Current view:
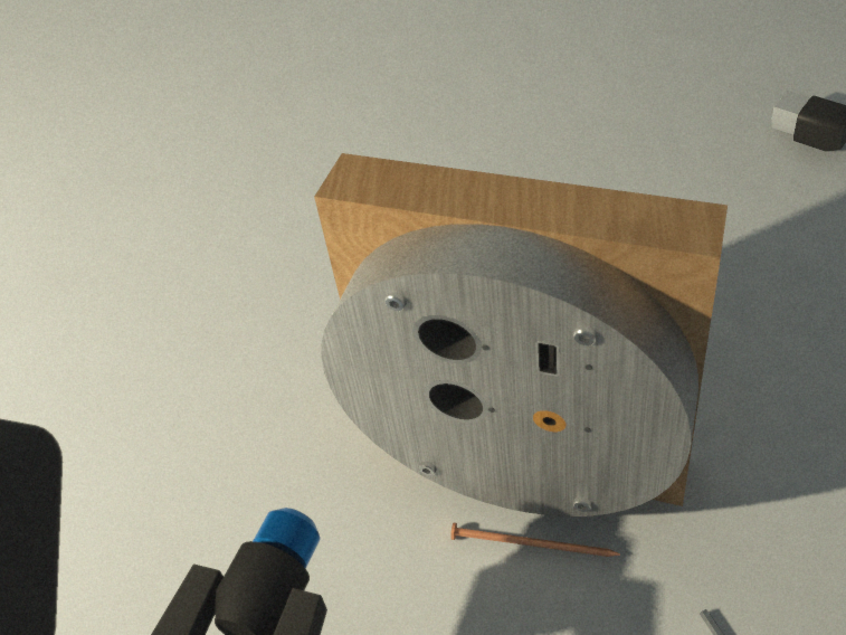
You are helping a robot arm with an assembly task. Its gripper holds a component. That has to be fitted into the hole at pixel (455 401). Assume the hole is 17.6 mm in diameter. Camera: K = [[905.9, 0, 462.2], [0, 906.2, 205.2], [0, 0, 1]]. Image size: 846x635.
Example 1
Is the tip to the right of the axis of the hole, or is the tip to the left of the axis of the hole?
left
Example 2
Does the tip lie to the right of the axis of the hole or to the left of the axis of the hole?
left
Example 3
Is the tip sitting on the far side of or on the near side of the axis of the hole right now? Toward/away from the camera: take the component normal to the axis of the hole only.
far side
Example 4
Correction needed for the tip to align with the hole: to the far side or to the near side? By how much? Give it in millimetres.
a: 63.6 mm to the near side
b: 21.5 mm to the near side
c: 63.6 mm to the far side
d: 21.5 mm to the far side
b
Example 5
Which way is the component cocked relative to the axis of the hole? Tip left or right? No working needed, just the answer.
right
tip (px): [297, 519]
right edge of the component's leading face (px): [315, 528]
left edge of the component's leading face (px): [279, 511]
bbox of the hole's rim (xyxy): [428, 383, 482, 419]
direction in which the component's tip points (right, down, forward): [0.33, -0.64, 0.70]
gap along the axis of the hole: 44.6 mm
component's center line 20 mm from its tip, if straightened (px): [266, 584]
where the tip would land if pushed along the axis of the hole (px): [355, 398]
